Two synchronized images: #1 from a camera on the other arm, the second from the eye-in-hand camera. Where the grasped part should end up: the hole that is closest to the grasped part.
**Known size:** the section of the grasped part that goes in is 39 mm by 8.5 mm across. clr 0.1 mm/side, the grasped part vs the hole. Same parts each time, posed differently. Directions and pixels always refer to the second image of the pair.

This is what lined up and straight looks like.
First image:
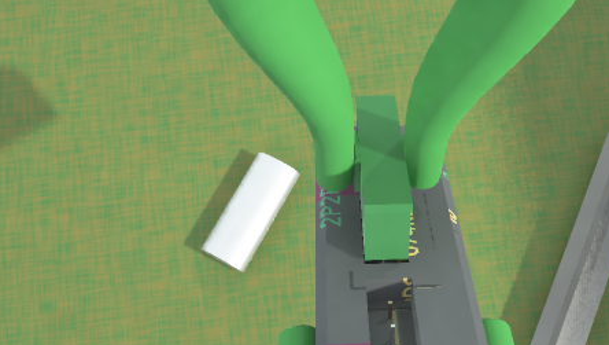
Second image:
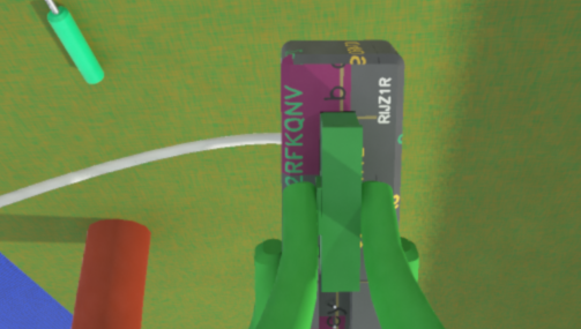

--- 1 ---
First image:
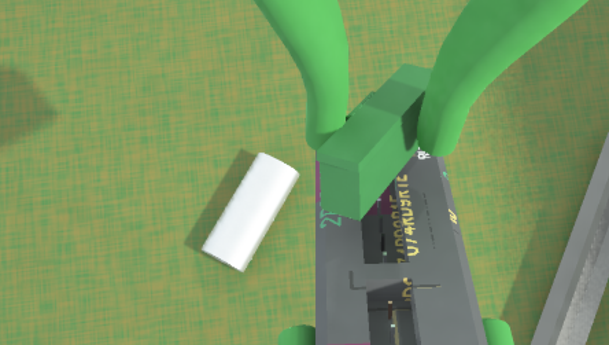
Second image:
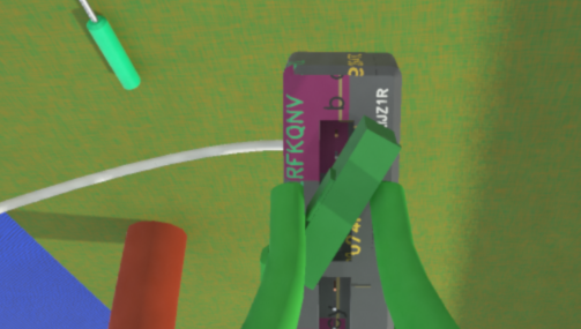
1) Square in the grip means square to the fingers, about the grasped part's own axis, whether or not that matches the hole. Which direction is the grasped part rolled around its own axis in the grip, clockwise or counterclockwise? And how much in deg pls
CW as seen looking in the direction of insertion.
clockwise, 29 degrees
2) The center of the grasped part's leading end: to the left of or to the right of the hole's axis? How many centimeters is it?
right, 0.08 cm
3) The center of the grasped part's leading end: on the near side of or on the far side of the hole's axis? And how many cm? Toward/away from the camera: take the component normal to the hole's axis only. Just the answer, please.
near side, 0.41 cm
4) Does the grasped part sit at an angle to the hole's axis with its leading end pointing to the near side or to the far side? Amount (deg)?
0 degrees

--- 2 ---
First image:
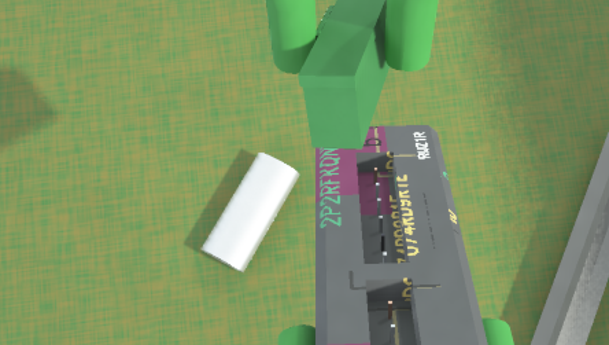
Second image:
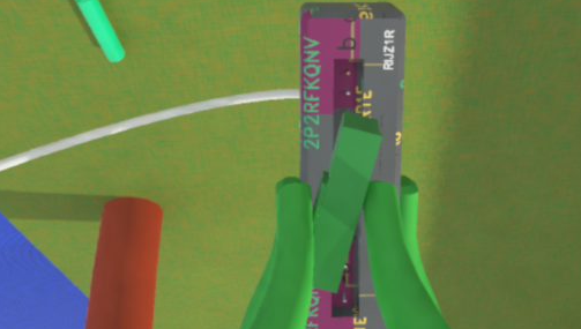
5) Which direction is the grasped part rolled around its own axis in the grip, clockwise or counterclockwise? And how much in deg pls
clockwise, 14 degrees
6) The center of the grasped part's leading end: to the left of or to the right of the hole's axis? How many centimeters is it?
left, 0.59 cm
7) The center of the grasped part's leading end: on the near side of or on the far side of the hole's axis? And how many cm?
far side, 0.51 cm

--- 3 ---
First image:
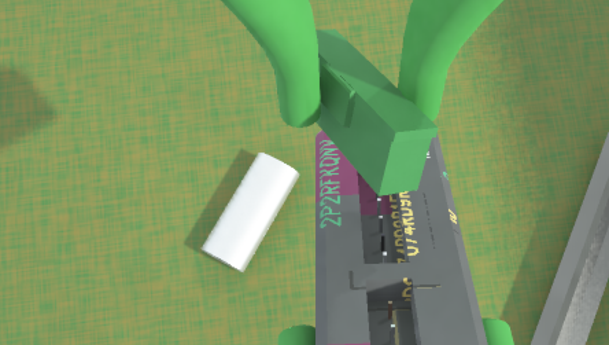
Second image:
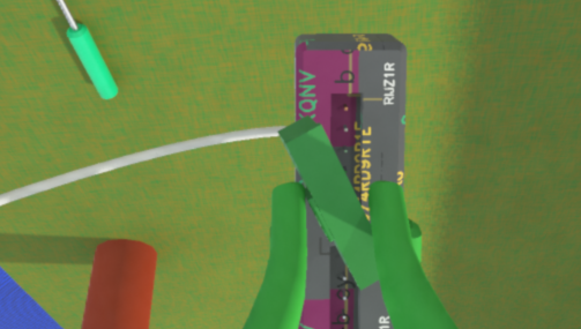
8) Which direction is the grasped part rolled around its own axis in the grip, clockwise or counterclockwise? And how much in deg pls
counterclockwise, 26 degrees
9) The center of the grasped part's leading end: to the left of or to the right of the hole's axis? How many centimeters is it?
left, 0.67 cm
